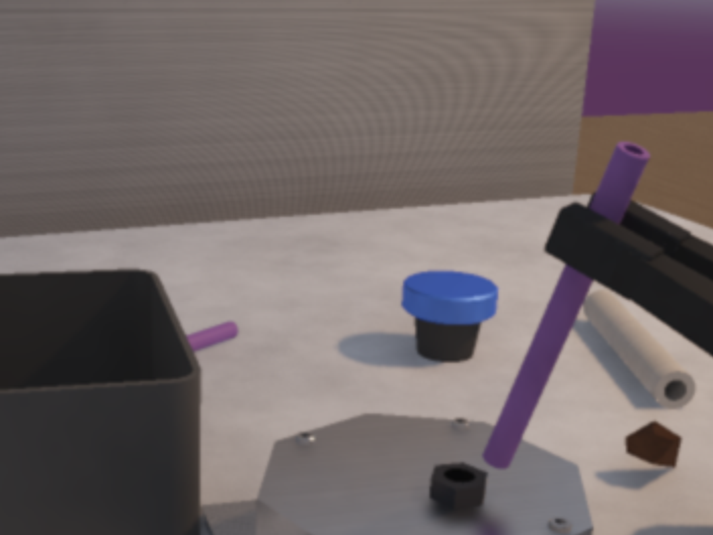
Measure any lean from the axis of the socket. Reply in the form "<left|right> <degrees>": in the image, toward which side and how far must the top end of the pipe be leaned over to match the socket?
left 14
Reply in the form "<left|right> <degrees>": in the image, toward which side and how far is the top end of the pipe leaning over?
right 14
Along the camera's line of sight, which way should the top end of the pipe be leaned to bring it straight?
Away from the camera
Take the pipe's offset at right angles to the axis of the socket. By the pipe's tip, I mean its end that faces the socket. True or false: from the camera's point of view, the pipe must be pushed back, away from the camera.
False
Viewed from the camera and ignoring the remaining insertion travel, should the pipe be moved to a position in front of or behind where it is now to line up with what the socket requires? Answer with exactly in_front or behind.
in_front
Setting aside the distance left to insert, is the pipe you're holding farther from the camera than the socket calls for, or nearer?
Farther
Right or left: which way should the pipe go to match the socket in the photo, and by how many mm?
Left, 10 mm
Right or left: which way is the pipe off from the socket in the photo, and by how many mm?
Right, 10 mm
